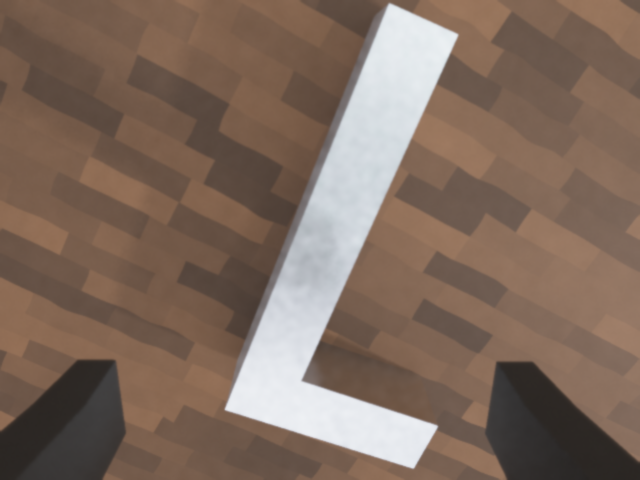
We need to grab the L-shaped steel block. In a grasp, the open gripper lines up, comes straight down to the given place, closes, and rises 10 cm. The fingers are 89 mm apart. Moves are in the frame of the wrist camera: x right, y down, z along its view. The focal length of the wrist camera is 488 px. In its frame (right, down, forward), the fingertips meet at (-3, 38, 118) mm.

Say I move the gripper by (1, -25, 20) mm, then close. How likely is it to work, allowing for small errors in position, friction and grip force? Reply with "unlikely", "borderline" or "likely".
unlikely

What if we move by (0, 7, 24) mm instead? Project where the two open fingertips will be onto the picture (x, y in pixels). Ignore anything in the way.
(155, 394) and (461, 395)

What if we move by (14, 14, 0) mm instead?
(178, 457) and (547, 457)

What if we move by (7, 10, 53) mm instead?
(202, 378) and (456, 379)

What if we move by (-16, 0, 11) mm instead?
(78, 384) and (417, 385)

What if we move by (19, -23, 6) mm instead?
(207, 297) and (555, 299)
